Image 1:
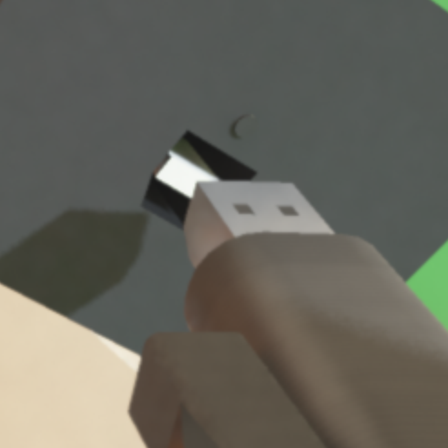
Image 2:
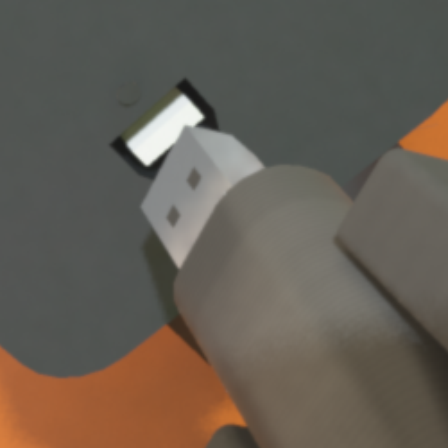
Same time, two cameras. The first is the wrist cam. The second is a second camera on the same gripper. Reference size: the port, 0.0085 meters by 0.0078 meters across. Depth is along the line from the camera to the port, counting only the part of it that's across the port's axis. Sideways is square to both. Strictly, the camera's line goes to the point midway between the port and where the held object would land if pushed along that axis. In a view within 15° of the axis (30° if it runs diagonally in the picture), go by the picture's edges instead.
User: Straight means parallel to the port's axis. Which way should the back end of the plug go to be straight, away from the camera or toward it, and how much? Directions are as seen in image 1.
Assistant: Away from the camera, 2 degrees.

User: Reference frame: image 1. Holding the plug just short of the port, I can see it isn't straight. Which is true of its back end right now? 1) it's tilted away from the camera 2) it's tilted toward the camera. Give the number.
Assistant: 2

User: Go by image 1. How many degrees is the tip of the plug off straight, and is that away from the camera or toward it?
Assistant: 2°, away from the camera

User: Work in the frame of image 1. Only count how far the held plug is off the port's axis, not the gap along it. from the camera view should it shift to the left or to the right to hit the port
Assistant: to the left

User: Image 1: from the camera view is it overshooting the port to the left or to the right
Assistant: to the right

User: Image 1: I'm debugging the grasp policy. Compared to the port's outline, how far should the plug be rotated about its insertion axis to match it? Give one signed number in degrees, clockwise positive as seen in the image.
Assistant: 28°

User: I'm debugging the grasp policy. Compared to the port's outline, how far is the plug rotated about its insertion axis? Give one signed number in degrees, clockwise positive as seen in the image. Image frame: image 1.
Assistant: -28°
